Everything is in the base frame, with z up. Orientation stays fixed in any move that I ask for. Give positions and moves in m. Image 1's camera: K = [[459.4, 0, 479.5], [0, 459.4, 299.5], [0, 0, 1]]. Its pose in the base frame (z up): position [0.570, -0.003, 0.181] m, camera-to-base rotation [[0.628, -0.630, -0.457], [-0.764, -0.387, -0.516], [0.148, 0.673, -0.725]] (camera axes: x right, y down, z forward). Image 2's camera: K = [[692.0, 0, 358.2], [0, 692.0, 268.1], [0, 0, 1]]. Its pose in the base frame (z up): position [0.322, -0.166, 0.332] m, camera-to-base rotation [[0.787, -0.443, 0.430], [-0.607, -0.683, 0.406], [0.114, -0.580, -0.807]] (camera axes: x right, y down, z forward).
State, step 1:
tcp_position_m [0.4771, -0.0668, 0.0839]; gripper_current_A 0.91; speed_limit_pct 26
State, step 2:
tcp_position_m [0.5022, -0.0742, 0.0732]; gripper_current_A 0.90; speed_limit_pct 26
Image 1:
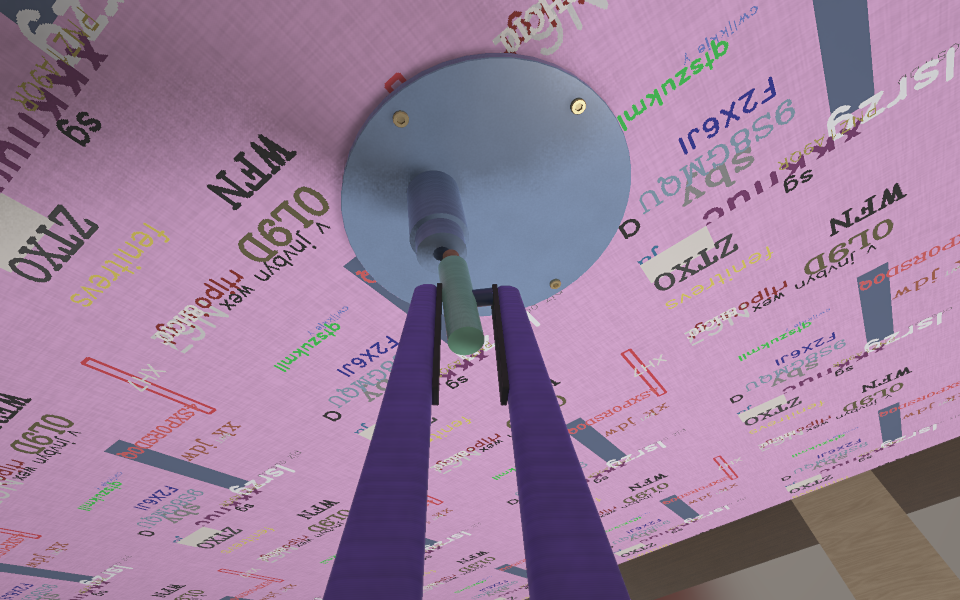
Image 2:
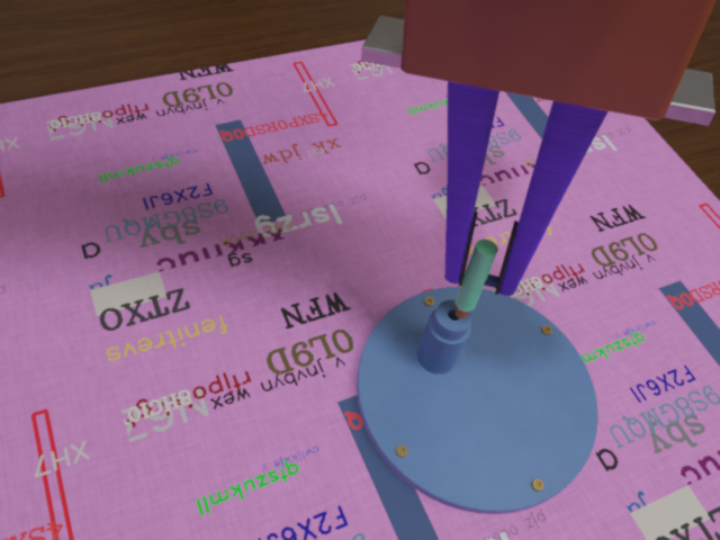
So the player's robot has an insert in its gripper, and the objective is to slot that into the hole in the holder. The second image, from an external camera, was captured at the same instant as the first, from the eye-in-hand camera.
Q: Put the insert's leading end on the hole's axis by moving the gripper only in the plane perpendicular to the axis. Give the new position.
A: [0.5001, -0.0720, 0.0732]

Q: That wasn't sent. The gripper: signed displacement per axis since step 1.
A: [0.0251, -0.0074, -0.0107]

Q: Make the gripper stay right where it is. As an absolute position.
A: [0.5022, -0.0742, 0.0732]
